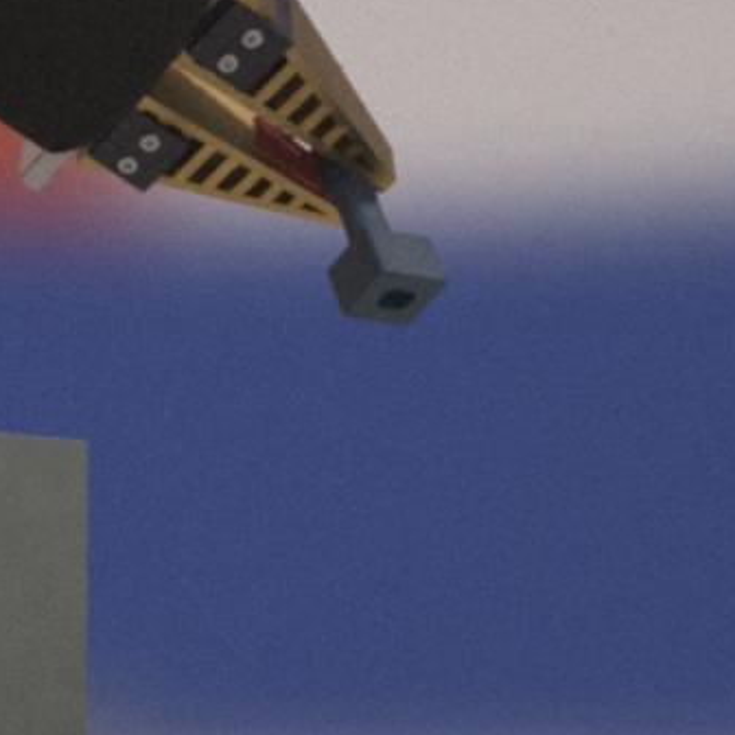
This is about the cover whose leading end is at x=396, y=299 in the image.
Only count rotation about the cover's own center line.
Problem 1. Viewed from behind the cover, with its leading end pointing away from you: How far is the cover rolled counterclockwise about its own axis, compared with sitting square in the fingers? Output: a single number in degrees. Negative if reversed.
-12
